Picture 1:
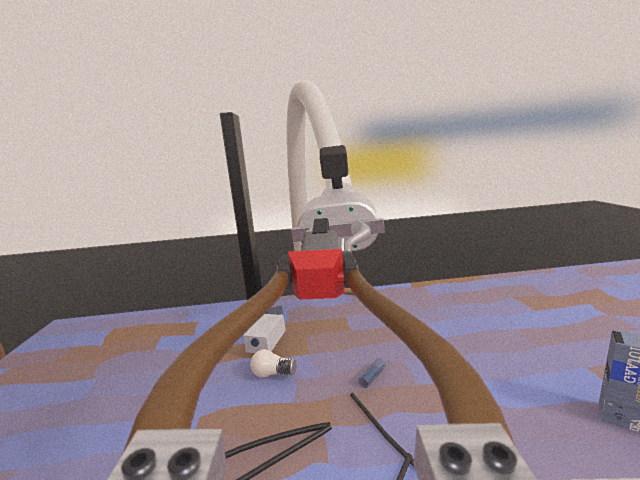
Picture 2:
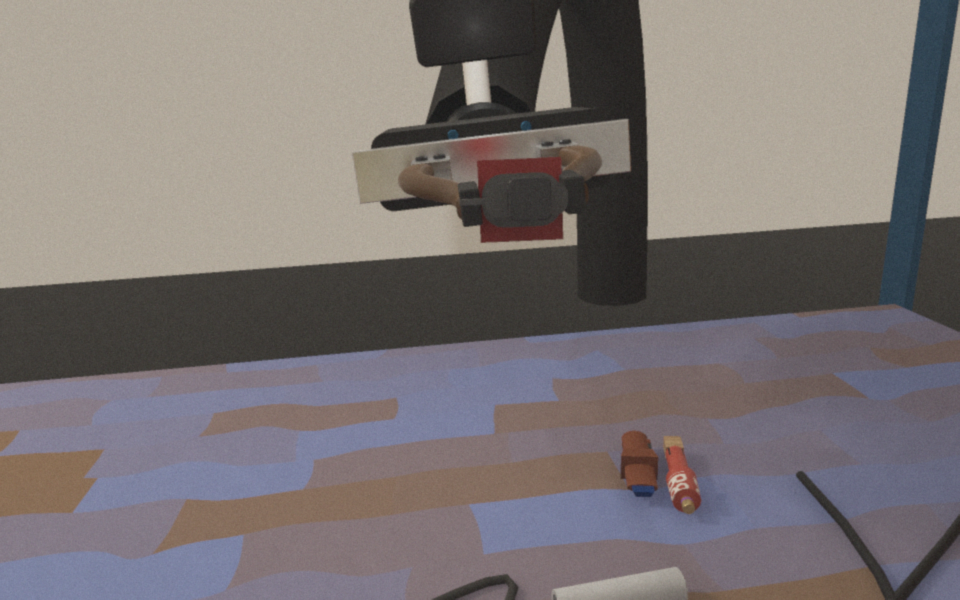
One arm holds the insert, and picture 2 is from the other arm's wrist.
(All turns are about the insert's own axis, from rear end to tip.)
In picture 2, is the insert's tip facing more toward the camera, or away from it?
Toward

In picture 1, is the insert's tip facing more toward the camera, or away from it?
Away

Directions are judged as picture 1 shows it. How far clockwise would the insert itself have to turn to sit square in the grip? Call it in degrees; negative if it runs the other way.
4

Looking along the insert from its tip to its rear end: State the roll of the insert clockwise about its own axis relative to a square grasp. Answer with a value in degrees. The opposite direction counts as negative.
4

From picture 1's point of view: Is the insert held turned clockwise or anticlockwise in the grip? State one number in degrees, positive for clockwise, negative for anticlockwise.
-4
